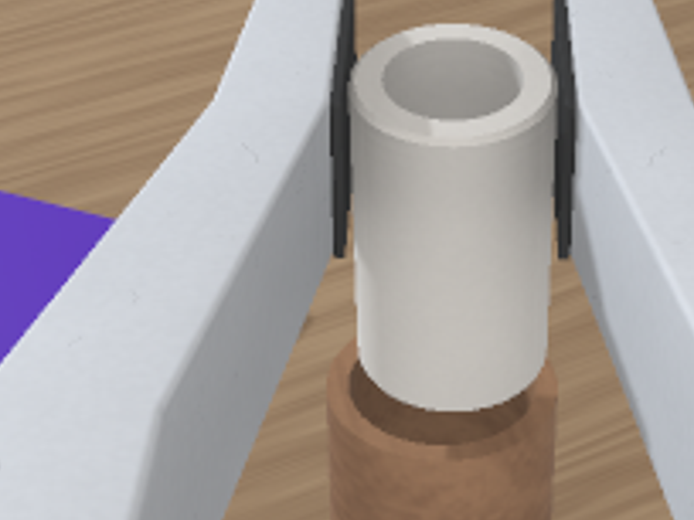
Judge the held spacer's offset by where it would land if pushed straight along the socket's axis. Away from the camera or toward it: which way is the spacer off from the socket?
toward
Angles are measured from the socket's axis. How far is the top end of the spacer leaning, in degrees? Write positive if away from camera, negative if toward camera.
-5°
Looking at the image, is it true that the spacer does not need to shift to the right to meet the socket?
Yes
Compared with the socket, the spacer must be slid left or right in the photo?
Left
